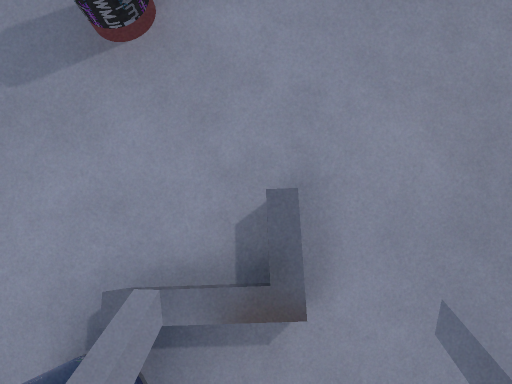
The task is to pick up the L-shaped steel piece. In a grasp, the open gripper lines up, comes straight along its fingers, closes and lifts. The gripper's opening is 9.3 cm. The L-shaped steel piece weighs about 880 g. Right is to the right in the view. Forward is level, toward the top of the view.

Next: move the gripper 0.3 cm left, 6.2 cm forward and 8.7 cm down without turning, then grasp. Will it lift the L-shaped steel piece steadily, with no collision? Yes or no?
No

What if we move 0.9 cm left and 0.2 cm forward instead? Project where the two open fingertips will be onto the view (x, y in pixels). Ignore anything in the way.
(134, 301) and (408, 310)

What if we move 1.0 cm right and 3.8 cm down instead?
(211, 296) and (416, 303)

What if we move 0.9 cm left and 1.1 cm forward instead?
(139, 273) and (407, 281)

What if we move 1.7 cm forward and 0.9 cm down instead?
(172, 256) and (418, 262)

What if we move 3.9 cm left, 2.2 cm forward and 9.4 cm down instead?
(153, 253) and (295, 257)

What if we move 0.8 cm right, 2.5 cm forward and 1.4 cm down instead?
(195, 236) and (430, 242)

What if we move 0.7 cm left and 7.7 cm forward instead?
(158, 105) and (392, 106)
